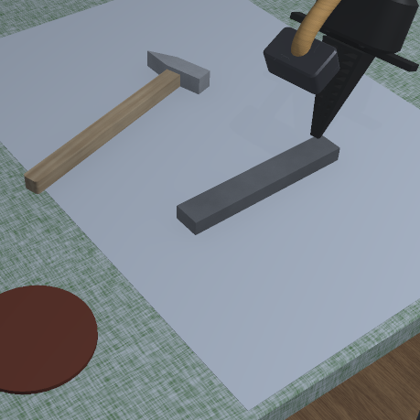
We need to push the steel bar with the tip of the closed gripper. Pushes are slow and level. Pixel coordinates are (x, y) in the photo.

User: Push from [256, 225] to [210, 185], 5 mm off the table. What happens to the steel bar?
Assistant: It slides, and turns clockwise by about 25° (seen from above).
